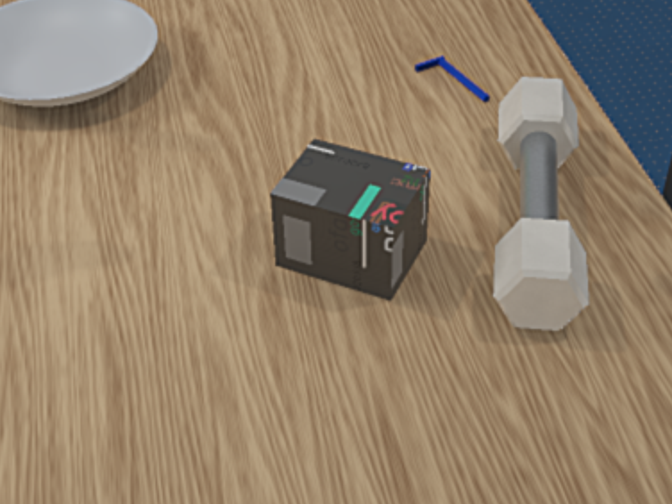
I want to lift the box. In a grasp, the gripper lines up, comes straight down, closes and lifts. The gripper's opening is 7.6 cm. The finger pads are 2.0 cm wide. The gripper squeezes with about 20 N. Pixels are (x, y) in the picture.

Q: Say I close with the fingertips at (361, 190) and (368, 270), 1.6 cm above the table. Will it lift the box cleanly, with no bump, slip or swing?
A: No.
